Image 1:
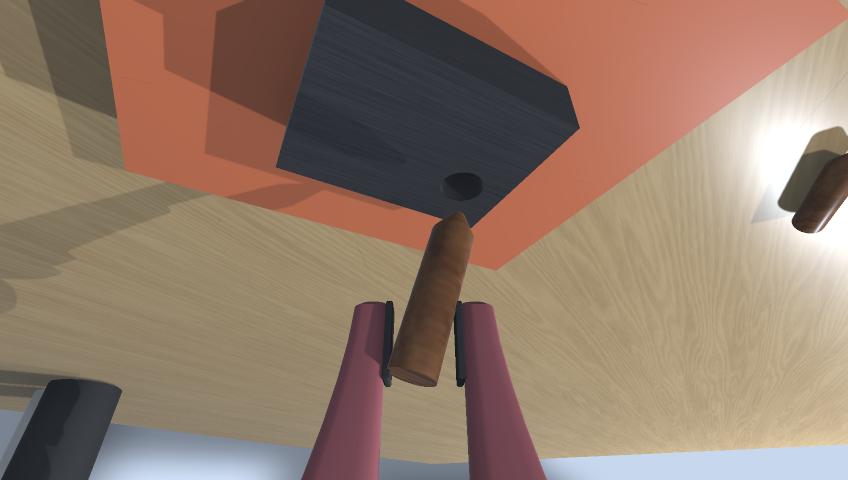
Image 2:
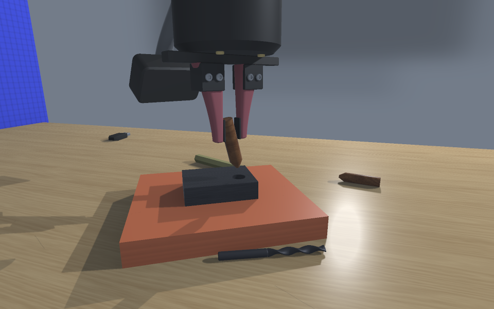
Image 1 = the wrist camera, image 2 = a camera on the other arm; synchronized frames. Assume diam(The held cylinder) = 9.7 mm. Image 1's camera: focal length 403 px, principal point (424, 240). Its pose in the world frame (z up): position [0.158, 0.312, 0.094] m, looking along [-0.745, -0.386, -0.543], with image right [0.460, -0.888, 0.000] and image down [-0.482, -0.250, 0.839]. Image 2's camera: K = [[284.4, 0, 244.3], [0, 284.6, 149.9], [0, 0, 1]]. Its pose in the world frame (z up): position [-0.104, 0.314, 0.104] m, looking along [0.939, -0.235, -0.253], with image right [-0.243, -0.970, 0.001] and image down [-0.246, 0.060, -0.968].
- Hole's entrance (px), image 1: (462, 187)
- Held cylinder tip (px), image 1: (458, 215)
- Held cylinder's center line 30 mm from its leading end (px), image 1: (423, 334)
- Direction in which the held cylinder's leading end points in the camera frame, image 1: [0.27, -0.80, 0.53]
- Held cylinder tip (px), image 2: (237, 167)
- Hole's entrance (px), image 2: (238, 176)
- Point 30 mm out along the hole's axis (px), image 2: (238, 138)
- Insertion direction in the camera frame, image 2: [0.00, 0.97, 0.25]
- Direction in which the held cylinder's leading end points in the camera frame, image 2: [0.21, 0.89, 0.41]
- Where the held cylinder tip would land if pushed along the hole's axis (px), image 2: (237, 177)
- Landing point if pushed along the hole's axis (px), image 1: (456, 188)
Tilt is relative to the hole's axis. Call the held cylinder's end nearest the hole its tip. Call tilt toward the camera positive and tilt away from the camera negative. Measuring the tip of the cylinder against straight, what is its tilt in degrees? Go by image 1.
-2°
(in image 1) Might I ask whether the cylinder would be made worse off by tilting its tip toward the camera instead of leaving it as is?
No
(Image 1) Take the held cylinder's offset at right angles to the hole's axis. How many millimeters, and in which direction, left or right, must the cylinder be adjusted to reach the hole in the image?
1.3 mm, right
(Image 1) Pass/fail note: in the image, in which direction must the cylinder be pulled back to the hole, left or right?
Right
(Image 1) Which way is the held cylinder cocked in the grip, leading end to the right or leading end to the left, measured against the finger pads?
Right
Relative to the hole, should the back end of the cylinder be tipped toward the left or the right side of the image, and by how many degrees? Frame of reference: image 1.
Toward the right side, 15 degrees
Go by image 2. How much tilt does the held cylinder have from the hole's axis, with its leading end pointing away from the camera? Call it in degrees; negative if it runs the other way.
10
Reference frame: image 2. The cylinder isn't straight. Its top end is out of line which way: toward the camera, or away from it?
toward
